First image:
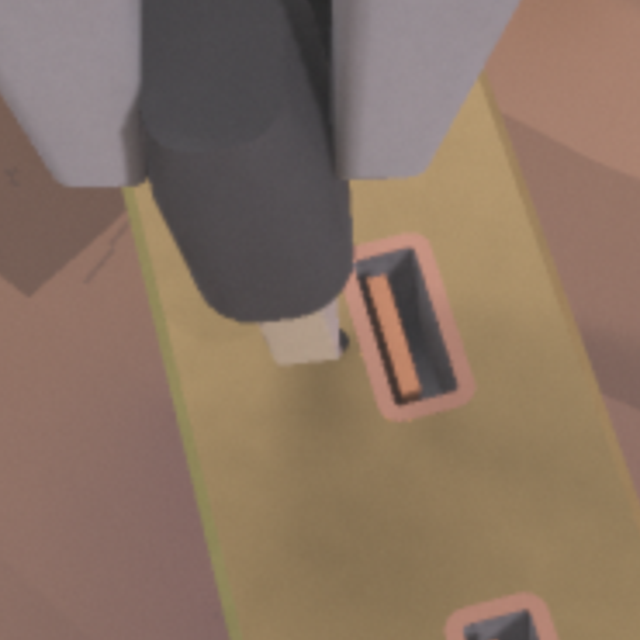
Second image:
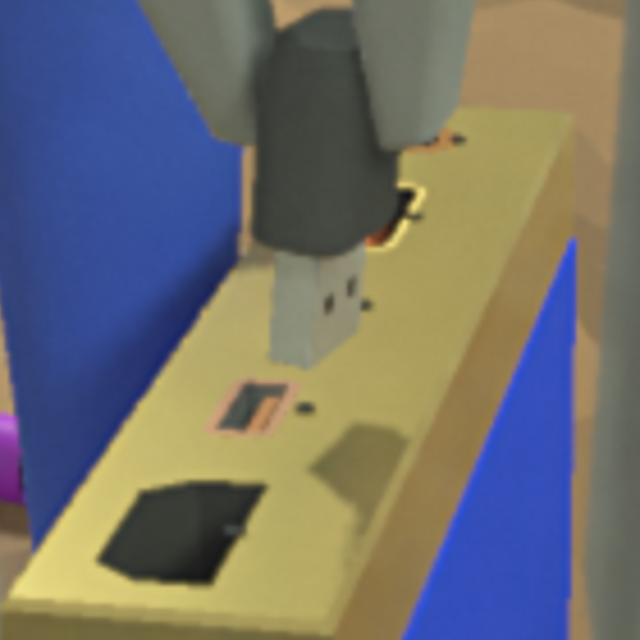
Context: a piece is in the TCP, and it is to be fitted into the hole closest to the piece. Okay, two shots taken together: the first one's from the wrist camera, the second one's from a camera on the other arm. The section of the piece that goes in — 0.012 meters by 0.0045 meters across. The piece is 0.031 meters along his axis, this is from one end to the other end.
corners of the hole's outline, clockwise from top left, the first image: (351, 261), (413, 245), (460, 390), (395, 407)
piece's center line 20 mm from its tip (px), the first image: (249, 141)
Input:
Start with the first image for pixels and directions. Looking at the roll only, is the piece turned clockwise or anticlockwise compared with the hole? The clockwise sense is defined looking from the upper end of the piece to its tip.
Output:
clockwise
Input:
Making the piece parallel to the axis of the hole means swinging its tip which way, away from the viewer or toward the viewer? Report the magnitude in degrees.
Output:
1° toward
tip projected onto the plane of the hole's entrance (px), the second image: (316, 416)
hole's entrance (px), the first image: (404, 325)
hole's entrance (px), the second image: (253, 407)
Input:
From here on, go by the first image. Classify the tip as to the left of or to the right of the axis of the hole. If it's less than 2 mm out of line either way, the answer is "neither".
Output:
left
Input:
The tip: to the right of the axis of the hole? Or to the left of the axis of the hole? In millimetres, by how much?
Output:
6.7 mm left
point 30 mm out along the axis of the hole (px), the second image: (242, 107)
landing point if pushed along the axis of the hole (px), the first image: (312, 331)
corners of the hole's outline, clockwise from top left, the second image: (244, 382), (290, 385), (262, 433), (214, 430)
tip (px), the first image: (304, 285)
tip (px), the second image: (314, 346)
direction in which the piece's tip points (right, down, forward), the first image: [0.17, 0.47, 0.87]
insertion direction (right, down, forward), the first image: [0.08, 0.50, 0.86]
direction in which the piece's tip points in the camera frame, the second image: [-0.08, 0.87, 0.49]
